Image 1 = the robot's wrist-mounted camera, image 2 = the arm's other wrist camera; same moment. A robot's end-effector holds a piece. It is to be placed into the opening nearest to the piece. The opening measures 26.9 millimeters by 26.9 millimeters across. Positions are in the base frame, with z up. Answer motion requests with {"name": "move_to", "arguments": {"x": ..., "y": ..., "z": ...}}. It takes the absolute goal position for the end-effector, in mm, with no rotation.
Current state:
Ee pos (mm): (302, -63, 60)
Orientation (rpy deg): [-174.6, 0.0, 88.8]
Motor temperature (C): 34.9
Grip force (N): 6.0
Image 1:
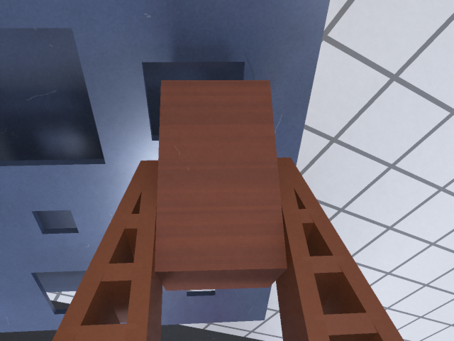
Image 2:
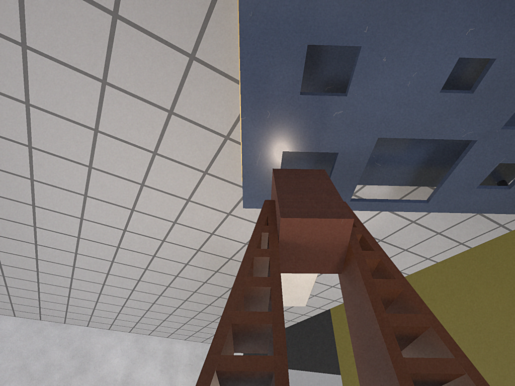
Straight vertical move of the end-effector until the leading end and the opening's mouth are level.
{"name": "move_to", "arguments": {"x": 302, "y": -63, "z": 51}}
